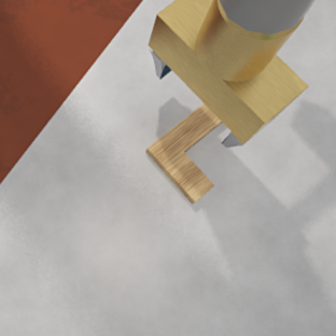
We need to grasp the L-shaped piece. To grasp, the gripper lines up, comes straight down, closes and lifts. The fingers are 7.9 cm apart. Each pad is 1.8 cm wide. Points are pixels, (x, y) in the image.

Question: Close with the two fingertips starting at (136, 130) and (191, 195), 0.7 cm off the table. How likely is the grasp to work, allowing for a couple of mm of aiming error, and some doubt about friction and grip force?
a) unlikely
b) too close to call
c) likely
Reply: a
